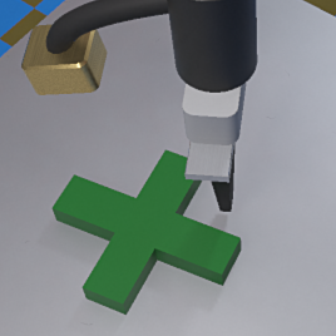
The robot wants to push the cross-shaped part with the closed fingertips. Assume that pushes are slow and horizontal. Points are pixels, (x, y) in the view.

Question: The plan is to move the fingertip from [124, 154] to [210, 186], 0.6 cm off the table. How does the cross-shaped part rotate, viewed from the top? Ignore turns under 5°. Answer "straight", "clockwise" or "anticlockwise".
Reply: clockwise
